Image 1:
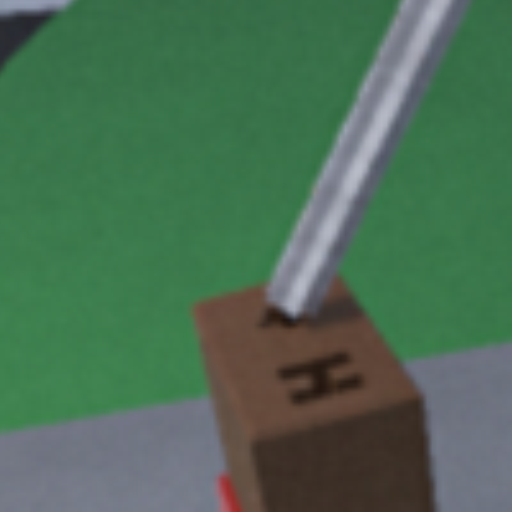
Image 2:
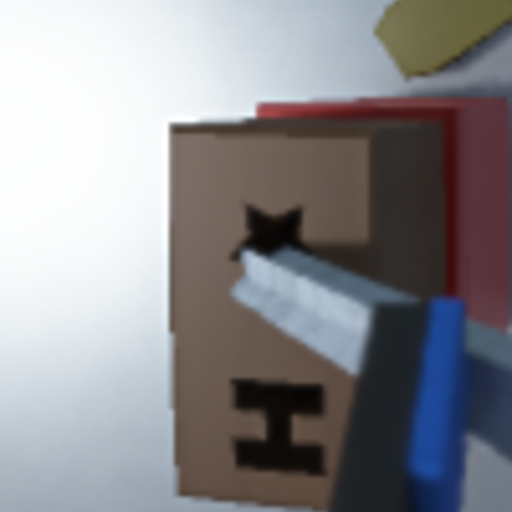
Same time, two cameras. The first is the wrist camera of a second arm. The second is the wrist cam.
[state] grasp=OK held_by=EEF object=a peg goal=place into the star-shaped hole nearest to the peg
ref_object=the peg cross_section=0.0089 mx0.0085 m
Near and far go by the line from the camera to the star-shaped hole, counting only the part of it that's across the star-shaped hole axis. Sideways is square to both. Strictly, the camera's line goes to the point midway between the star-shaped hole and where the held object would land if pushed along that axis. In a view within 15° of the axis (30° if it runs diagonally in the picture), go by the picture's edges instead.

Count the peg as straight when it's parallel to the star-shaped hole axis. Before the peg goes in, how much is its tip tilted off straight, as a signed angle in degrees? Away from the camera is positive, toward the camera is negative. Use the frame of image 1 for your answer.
-6.8°
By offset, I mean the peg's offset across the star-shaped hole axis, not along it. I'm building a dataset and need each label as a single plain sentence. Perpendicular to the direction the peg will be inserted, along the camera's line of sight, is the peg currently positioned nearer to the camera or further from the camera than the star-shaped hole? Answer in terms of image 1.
It is positioned nearer to the camera.
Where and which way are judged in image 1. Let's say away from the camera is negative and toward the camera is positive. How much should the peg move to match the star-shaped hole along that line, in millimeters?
-3.6 mm
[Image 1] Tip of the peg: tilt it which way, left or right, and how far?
33.7° to the right
